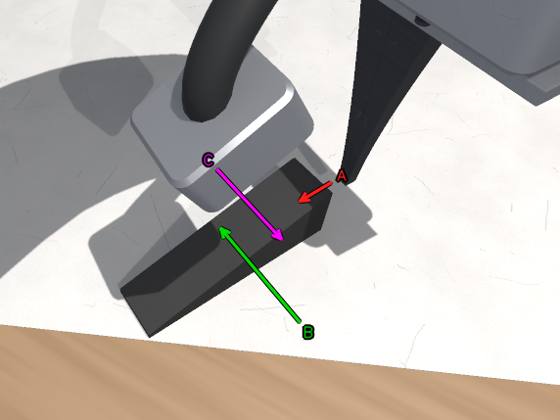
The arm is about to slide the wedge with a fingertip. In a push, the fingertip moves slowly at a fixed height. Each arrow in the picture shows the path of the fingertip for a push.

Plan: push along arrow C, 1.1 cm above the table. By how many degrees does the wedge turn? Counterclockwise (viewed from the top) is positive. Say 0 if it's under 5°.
-26
